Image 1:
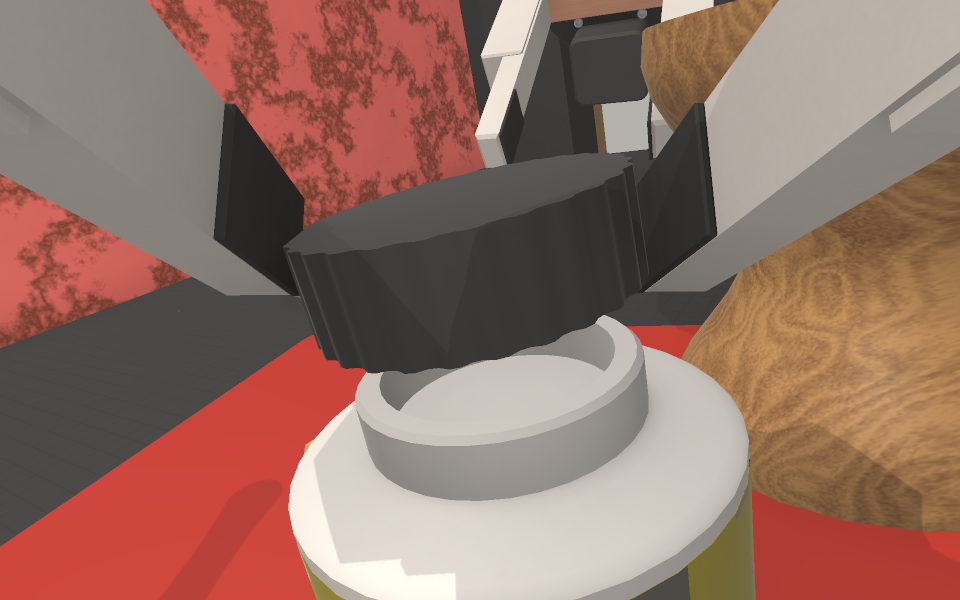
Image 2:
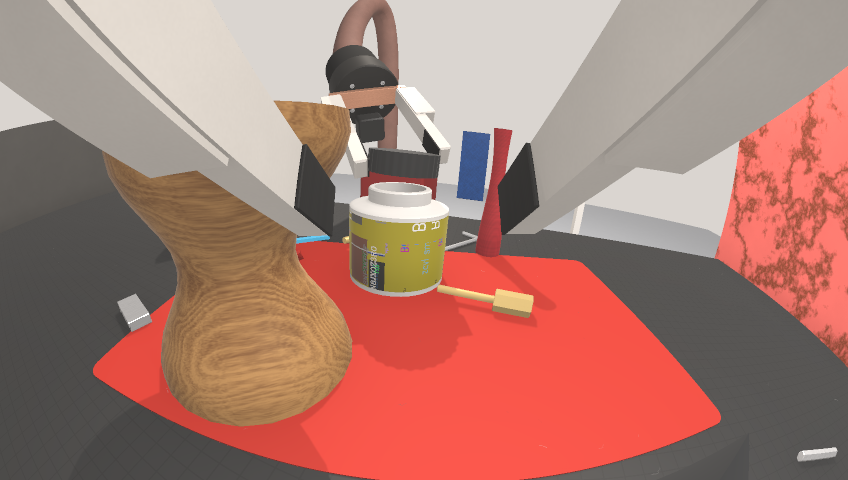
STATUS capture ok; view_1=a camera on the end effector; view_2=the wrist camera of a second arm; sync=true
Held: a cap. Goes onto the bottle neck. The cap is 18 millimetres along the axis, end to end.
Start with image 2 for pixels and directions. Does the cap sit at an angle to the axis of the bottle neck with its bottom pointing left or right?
left
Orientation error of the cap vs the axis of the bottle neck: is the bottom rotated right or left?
left
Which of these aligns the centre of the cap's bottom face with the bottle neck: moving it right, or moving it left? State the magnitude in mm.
left, 0.9 mm
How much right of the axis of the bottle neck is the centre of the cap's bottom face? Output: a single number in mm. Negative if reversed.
0.9
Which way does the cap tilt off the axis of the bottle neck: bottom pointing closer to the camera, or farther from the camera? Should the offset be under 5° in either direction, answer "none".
none
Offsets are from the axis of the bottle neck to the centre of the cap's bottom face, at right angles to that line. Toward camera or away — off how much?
1.0 mm toward the camera.
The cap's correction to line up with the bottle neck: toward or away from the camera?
Away
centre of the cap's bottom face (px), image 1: (480, 293)
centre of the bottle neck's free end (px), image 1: (495, 357)
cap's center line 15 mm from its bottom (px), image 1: (459, 211)
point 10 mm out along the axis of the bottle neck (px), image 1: (485, 307)
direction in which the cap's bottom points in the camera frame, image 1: [0.23, 0.92, 0.32]
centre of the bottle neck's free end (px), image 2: (400, 187)
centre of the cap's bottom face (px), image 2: (402, 172)
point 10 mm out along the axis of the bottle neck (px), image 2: (401, 175)
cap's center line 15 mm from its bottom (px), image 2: (404, 154)
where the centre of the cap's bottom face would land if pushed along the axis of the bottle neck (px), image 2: (401, 187)
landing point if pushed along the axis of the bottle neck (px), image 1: (492, 355)
